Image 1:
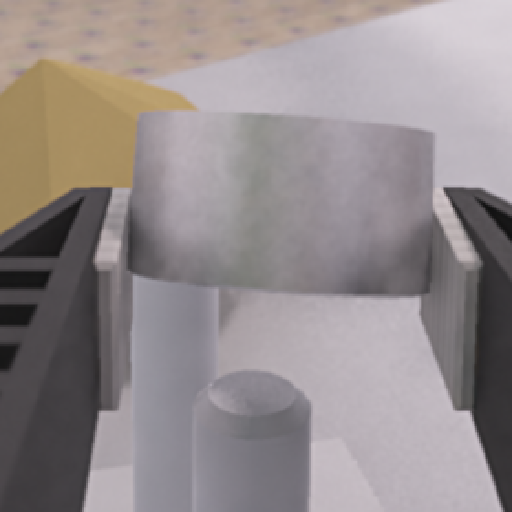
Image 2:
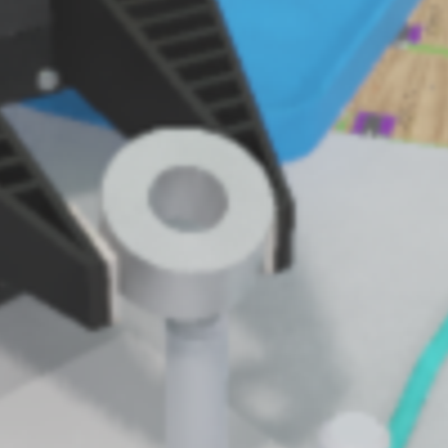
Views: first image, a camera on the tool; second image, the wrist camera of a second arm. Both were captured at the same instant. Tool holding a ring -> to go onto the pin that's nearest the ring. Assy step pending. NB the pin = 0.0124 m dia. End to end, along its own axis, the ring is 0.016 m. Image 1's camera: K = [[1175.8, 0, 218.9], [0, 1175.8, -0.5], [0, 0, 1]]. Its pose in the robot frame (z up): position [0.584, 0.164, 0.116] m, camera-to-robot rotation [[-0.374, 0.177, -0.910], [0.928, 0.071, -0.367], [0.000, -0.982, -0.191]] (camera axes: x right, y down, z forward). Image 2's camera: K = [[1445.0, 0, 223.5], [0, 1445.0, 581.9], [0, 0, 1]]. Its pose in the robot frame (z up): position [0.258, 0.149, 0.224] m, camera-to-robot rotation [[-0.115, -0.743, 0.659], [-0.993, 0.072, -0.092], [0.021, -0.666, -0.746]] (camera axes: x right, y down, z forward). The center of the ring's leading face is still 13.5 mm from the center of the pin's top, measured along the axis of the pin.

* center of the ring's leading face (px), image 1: (276, 281)
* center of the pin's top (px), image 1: (252, 392)
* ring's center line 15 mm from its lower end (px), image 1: (285, 130)
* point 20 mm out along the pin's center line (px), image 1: (253, 209)
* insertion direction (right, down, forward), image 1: [0.00, 0.98, 0.19]
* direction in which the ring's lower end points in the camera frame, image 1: [-0.07, 0.98, -0.16]
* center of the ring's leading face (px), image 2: (179, 250)
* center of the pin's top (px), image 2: (196, 314)
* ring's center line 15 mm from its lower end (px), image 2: (187, 200)
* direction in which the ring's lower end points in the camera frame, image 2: [-0.12, 0.37, 0.92]
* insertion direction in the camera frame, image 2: [-0.02, 0.67, 0.75]
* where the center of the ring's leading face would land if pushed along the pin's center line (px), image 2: (179, 309)
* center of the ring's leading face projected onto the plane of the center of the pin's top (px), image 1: (275, 406)
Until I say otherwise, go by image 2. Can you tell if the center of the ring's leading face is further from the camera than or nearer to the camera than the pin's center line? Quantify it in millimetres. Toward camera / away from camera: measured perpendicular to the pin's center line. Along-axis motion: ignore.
further, 1 mm
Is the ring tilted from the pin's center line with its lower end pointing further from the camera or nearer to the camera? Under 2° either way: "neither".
further
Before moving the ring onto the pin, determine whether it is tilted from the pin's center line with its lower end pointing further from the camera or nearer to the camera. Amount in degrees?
further, 20°
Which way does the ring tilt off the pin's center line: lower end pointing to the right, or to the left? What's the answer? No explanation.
left
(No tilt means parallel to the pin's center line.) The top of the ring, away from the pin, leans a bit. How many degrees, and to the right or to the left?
6° to the right
